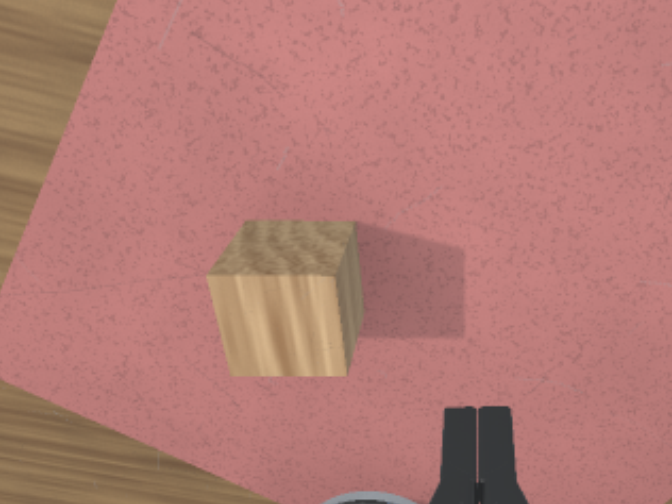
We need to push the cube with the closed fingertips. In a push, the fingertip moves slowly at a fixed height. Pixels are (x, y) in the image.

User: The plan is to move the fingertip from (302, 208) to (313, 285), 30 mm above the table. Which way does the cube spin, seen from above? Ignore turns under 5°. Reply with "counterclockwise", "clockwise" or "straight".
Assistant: clockwise
